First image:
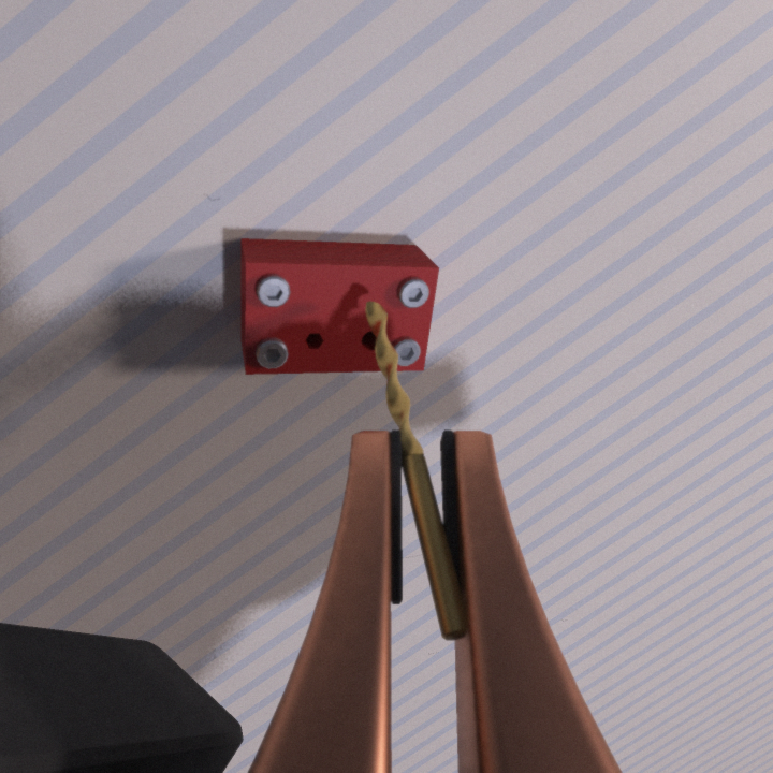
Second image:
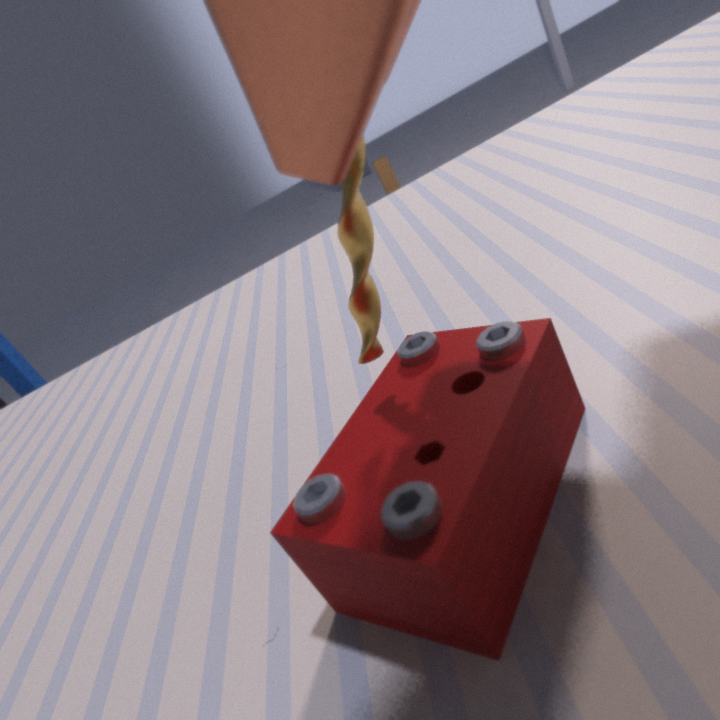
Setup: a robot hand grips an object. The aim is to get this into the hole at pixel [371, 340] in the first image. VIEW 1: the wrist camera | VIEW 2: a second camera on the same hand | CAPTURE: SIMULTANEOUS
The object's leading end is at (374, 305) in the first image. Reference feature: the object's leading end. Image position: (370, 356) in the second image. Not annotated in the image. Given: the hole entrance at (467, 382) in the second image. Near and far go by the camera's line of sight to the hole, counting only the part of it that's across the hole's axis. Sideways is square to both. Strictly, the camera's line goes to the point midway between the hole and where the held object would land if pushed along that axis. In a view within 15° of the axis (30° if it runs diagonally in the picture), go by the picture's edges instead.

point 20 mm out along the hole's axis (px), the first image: (395, 383)
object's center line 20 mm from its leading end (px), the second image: (355, 230)
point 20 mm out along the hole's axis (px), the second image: (406, 257)
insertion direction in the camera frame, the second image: [0.46, 0.77, 0.44]
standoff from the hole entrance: 0.008 m
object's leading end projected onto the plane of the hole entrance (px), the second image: (394, 396)
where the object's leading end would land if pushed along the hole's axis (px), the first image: (366, 292)

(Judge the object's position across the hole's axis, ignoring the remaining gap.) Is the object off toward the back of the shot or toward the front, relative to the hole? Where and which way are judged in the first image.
Toward the front

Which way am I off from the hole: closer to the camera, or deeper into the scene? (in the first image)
Closer to the camera.

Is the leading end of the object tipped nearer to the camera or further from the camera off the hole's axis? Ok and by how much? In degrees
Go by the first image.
nearer, 21 deg

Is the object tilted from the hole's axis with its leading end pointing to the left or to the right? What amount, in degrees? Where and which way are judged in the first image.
right, 13 deg

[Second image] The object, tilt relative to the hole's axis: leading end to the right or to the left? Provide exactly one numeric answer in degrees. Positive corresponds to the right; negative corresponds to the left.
-18

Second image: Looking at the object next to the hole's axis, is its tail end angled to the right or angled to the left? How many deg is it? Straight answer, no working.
right, 18 deg
